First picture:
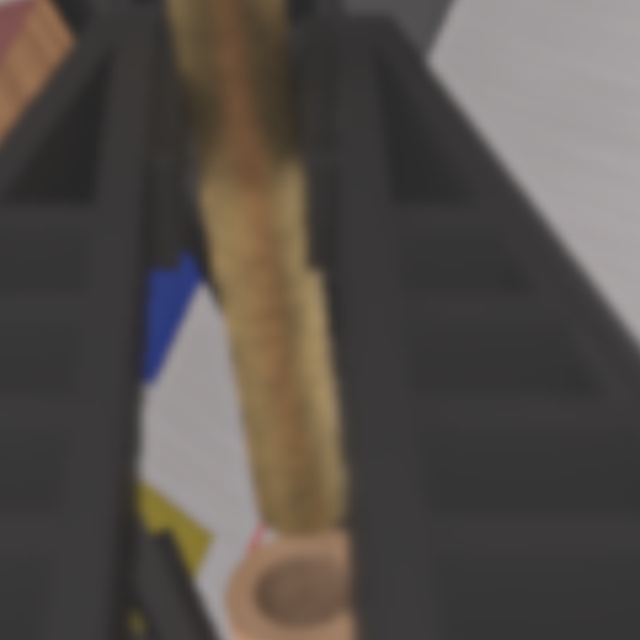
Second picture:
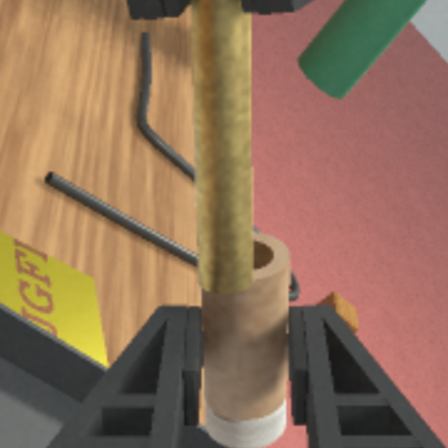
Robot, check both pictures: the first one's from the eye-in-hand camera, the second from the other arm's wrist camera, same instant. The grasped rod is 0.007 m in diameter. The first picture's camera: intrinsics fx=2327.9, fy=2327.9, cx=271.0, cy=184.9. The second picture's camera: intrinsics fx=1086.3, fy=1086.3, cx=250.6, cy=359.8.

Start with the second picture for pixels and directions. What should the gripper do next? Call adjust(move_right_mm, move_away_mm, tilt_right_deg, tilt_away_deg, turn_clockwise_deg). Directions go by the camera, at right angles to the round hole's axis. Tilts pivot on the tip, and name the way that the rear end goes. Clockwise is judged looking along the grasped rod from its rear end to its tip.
adjust(2.6, 7.7, 0, -8, 0)

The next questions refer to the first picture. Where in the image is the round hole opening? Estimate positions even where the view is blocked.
(306, 588)

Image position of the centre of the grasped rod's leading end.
(301, 502)

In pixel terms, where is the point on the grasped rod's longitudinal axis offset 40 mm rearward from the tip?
(242, 108)

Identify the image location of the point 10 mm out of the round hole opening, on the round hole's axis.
(286, 489)

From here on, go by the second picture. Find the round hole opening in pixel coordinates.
(244, 255)

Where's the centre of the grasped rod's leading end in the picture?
(225, 281)

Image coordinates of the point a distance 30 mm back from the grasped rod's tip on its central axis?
(221, 47)

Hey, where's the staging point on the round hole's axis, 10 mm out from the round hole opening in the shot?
(244, 189)

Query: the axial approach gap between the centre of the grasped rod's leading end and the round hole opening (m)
0.001 m

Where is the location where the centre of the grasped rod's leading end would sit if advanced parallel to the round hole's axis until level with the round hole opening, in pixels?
(225, 287)

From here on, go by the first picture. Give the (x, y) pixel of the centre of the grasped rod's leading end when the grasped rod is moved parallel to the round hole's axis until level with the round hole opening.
(303, 511)

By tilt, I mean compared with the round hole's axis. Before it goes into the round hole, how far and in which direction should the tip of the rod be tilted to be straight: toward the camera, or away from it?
8° toward the camera

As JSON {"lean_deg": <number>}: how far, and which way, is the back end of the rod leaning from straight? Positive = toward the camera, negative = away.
{"lean_deg": 8}

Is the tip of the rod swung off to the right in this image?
No.

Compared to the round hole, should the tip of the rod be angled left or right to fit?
Right.
